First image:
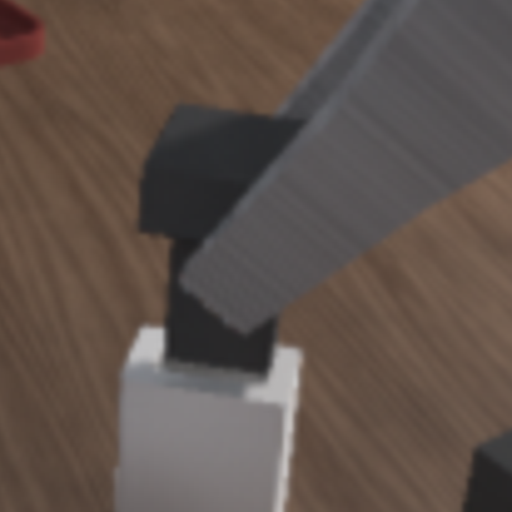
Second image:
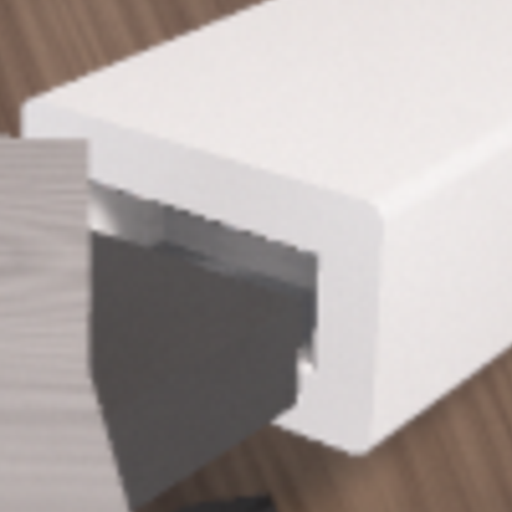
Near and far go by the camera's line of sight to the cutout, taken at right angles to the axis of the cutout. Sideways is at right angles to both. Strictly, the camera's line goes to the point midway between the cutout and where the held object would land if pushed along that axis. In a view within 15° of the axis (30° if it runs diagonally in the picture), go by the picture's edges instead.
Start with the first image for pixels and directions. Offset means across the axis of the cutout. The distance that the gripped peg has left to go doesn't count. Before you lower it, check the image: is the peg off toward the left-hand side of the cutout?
No
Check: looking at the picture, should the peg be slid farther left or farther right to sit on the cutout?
Farther left
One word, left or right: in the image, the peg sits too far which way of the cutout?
right
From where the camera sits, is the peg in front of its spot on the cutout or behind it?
in front
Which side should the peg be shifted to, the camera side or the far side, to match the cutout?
The far side, 2.0 mm.
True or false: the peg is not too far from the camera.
True
